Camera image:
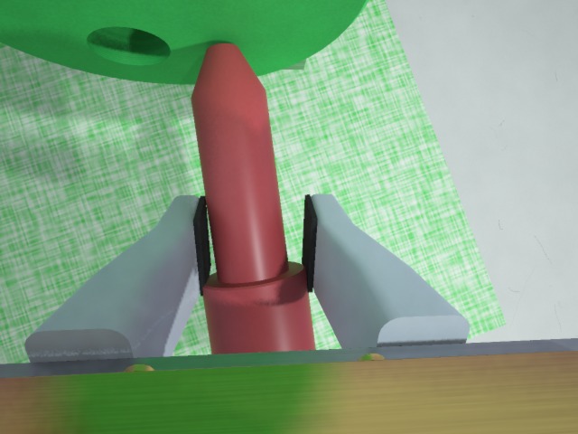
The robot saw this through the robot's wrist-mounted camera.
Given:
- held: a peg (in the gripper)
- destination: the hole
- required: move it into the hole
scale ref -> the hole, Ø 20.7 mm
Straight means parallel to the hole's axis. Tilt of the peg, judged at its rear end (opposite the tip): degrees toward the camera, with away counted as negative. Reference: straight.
-7°
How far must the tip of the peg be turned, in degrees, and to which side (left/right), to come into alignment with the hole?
7 degrees, right
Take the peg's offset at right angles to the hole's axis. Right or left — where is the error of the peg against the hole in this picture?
Right
